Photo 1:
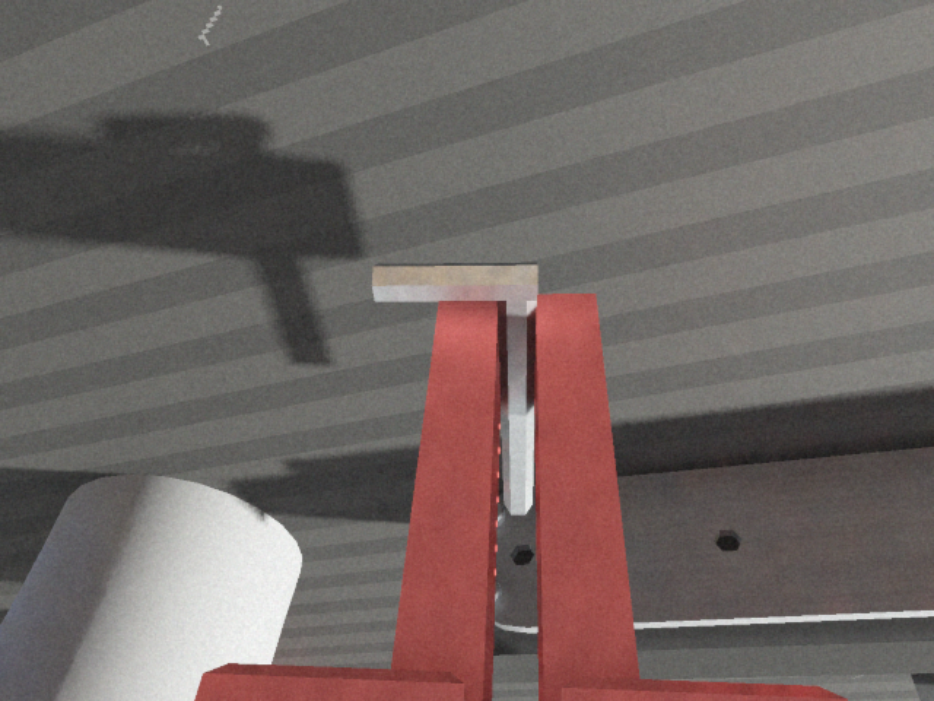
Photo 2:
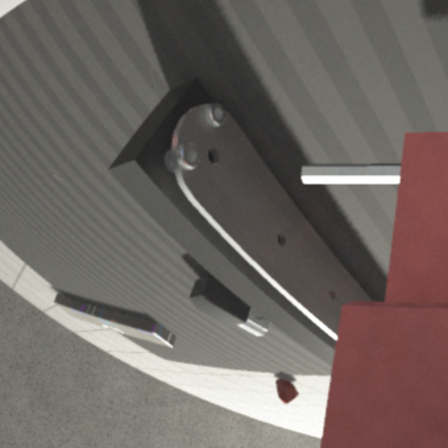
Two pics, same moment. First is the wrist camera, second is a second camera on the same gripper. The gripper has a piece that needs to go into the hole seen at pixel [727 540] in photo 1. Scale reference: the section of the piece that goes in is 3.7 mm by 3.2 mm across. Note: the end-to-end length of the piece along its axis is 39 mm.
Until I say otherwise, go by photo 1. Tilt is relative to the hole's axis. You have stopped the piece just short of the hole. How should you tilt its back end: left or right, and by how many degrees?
Left, 12.7°
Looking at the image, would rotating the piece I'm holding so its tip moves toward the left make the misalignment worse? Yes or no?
Yes
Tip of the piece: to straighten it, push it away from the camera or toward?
Toward
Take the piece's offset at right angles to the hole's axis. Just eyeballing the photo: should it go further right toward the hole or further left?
It should go further right.
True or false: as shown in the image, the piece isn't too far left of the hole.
False
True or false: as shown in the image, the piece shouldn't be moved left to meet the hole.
True
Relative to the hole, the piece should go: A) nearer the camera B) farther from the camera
B
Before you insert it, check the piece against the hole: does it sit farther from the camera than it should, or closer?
Closer
